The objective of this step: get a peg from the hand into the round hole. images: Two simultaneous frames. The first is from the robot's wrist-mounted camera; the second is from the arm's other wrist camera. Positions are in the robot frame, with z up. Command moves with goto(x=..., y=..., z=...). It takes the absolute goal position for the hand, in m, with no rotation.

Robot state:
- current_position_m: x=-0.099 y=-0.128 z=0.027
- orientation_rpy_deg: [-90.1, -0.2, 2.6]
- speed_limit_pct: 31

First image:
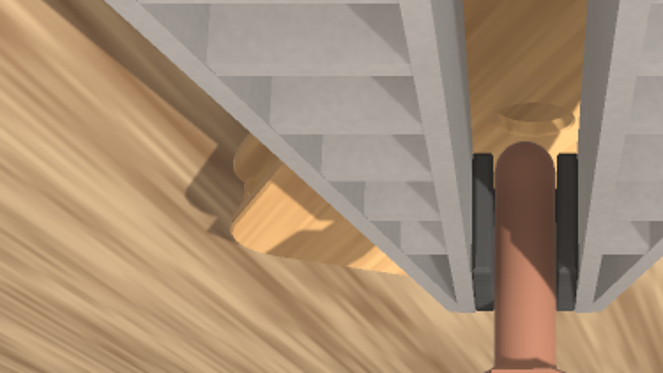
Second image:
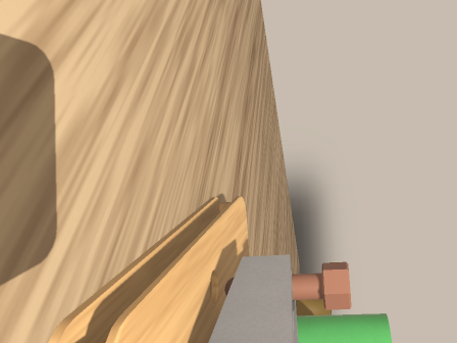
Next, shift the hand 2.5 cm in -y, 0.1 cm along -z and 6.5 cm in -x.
goto(x=-0.164, y=-0.153, z=0.026)
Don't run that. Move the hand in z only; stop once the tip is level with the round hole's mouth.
goto(x=-0.099, y=-0.128, z=0.024)
